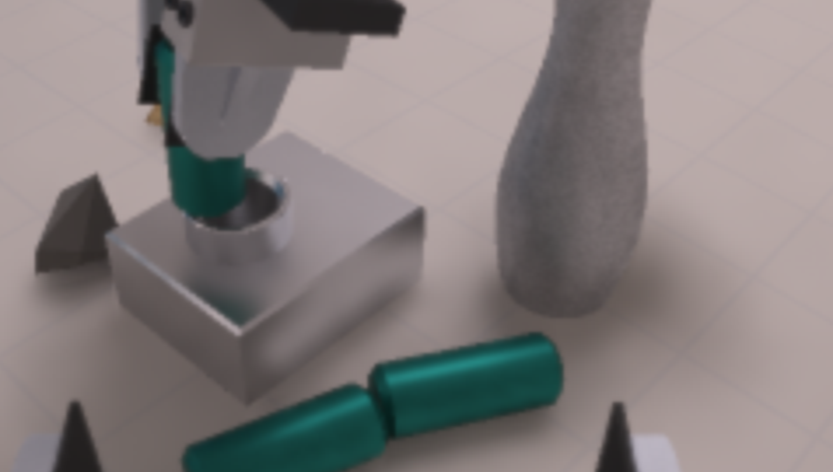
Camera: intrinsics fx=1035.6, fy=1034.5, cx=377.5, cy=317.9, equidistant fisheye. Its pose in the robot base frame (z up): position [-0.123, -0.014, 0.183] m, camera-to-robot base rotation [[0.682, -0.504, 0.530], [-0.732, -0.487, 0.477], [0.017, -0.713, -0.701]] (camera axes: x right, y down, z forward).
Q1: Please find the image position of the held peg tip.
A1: (209,199)

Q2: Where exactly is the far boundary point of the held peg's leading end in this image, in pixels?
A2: (207,181)

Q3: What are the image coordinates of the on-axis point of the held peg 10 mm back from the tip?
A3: (206,164)

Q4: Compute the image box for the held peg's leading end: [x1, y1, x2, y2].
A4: [180, 181, 238, 217]

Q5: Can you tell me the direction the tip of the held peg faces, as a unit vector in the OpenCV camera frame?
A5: [-0.04, 0.70, 0.72]

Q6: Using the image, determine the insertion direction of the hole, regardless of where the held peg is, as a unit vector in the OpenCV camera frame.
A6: [-0.02, 0.71, 0.70]

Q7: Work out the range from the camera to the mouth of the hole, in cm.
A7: 24.4 cm

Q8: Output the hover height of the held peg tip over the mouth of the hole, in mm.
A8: 1.9 mm

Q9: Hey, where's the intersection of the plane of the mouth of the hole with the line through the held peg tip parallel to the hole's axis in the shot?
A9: (210,205)

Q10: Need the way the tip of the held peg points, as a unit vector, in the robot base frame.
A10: [0.00, 0.03, -1.00]

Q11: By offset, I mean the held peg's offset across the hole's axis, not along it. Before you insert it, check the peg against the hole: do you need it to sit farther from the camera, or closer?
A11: Farther

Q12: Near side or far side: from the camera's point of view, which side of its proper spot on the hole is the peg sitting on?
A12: Near side

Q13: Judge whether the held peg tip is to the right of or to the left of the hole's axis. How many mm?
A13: Left, 6.2 mm

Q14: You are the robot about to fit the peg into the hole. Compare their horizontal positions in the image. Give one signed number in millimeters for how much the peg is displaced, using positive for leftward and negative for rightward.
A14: +6.2 mm

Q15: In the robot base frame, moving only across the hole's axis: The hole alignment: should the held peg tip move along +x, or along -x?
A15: +x

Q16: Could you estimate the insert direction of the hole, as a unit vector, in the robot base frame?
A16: [0.00, 0.00, -1.00]

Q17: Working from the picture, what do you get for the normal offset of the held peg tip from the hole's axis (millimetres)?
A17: 6.6 mm
